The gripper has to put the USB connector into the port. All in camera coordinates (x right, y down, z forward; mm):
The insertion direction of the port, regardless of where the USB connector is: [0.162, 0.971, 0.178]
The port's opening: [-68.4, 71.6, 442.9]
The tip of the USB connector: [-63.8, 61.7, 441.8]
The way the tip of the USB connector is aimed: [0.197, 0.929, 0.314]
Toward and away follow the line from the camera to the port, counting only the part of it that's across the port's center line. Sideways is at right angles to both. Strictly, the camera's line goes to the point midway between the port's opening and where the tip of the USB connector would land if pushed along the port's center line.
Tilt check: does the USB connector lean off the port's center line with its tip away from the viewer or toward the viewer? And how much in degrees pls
away, 8 degrees

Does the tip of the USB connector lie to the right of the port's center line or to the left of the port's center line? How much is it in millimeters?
right, 6 mm

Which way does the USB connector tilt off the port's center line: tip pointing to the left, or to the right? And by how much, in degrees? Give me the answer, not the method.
right, 4 degrees
